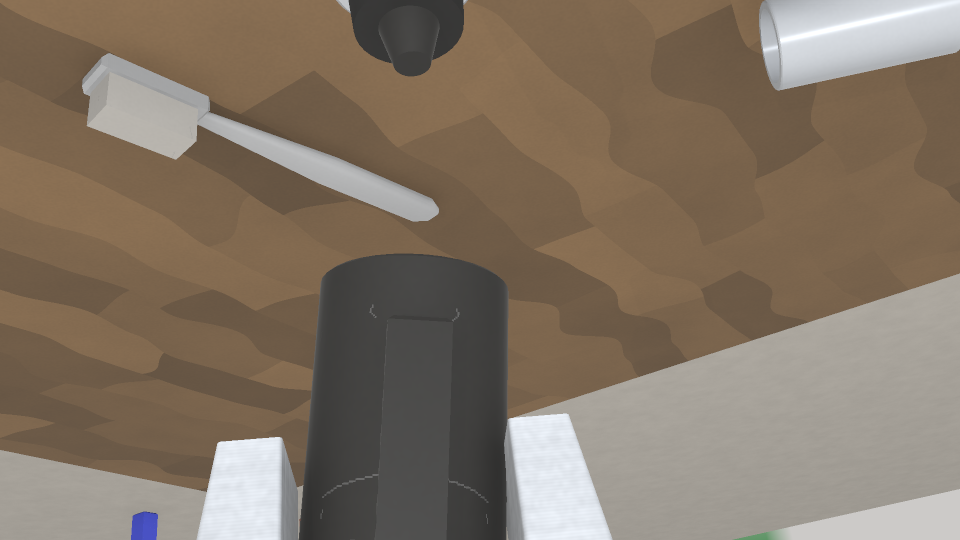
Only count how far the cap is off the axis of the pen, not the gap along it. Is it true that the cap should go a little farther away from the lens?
Yes

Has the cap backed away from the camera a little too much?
No

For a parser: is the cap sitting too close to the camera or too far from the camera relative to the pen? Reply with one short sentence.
It is too close to the camera.

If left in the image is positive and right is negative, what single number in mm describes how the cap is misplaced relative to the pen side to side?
+1.8 mm

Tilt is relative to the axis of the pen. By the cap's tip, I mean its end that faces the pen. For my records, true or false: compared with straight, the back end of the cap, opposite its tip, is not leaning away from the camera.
False

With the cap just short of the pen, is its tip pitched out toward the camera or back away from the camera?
Out toward the camera

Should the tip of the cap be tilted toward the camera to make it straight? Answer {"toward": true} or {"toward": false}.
{"toward": false}

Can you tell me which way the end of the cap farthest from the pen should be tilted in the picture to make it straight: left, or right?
Right

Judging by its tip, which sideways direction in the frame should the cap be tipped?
Left

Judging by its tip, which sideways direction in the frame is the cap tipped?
Right
